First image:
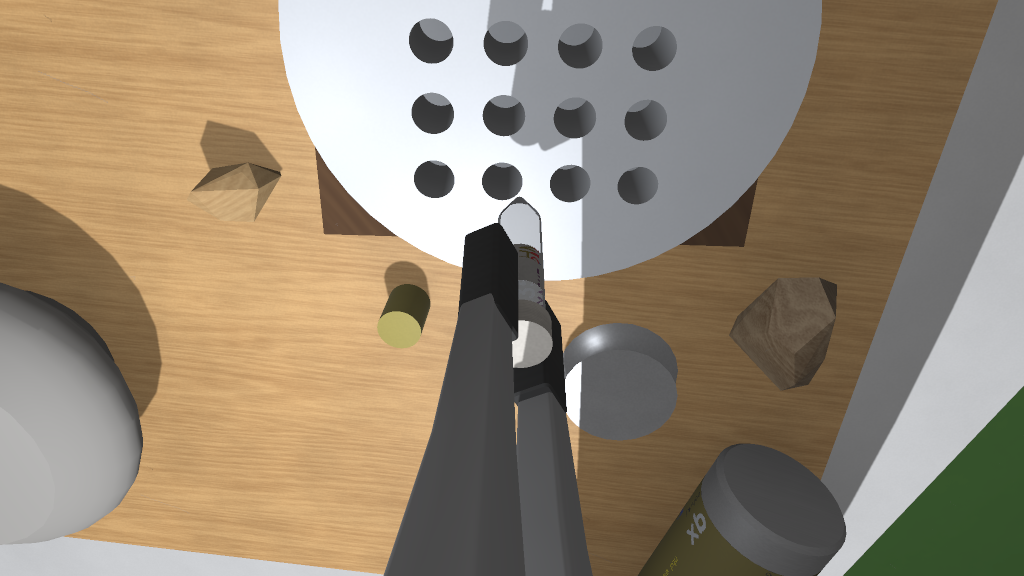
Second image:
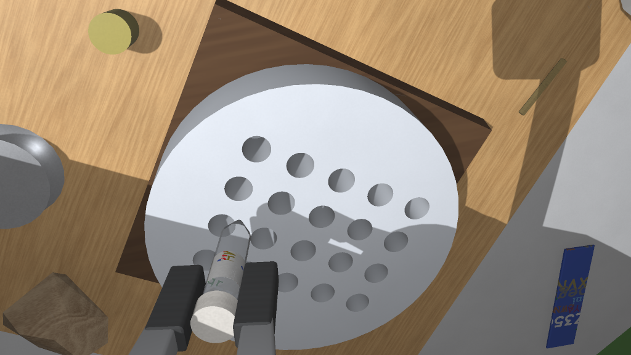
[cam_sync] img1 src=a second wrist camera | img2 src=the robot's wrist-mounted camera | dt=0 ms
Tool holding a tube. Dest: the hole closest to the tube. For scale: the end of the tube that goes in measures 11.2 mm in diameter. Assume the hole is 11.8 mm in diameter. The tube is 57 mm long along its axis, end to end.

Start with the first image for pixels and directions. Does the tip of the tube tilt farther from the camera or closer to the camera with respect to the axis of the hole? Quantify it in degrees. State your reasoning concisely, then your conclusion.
Tip at [519, 201]
50 mm back along its center line: [520, 323]
If it were straight, that would be at [519, 299]
The difference has a component of 24.3 px farther from the camera
At about 3.9 px/mm, that's 24.3 / 3.9 = 6.2 mm
Its tail end leans asin(6.2 / 50) = 7° that way, so its tip points closer to the camera
Answer: closer, 7 degrees
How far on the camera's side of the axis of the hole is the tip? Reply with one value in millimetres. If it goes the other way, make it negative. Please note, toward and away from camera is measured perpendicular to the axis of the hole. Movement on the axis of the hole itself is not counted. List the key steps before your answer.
The first image: tip at [519, 201], hole at [502, 181]
The second image: tip at [239, 222], hole at [238, 188]
Let g be the gap along the axis, d the offset away from the first image's camera, and s the offset to the right in the first image
s ≈ 4.9 mm
In the first image it looks 5.0 mm out along the axis: 0.4 g + 0.92 d - 0.02 s = 5.0
In the second image it looks 13.3 mm out along the axis: 0.49 g - 0.3 d + 0.82 s = 13.3
Solving: g = 17.6 mm, d = -2.1 mm
Answer: 2.1
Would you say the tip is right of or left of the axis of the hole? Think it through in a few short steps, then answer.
Tip at [519, 201], hole at [502, 181]
Gap along the axis ≈ 17.9 mm
Pushed straight in, it lands at [519, 175]
Its miss has a component of 16.9 px right
Scale that way ≈ 3.46 px/mm
Offset = 16.9 / 3.46 = 4.9 mm
Answer: right
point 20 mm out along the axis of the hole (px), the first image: [500, 211]
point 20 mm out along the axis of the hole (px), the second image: [238, 214]
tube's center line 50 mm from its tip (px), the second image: [218, 308]
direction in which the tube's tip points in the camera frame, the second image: [-0.02, -0.41, 0.91]
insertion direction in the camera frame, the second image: [-0.14, -0.45, 0.88]
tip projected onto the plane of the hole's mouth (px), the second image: [239, 199]
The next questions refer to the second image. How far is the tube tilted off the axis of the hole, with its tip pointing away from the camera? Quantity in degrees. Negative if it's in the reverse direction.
2
